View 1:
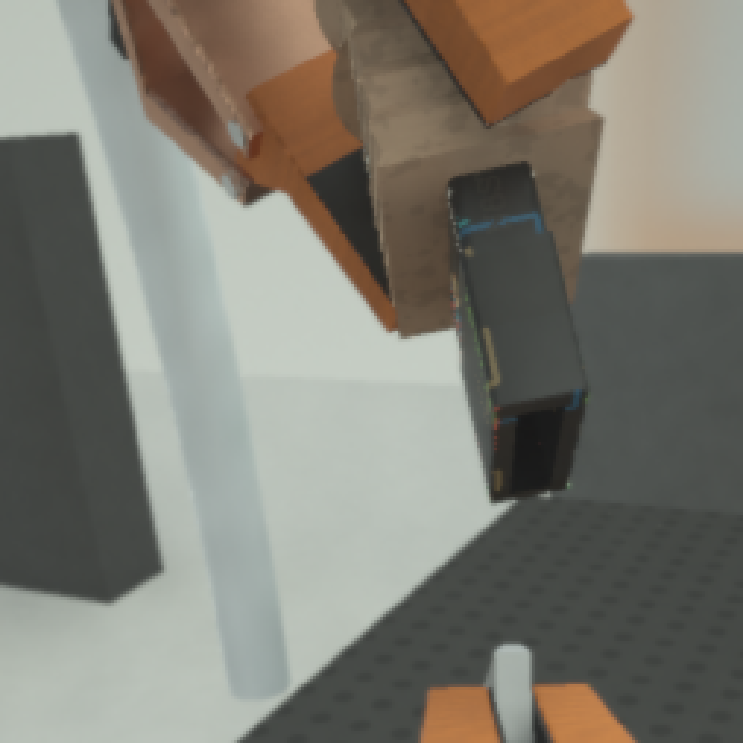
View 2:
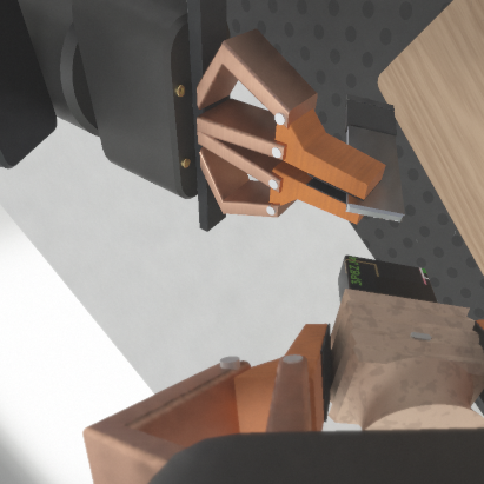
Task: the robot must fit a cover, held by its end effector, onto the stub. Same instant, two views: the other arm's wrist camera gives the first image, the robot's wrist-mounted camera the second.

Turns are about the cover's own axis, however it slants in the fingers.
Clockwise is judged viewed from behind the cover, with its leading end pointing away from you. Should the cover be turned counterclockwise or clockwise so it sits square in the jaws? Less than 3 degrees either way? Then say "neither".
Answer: counterclockwise
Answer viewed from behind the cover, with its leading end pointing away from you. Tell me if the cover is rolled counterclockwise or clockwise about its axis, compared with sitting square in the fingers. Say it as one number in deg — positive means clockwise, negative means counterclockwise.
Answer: +17
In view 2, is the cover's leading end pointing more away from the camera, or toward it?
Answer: away
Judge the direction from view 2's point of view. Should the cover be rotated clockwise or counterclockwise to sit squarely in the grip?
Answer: counterclockwise
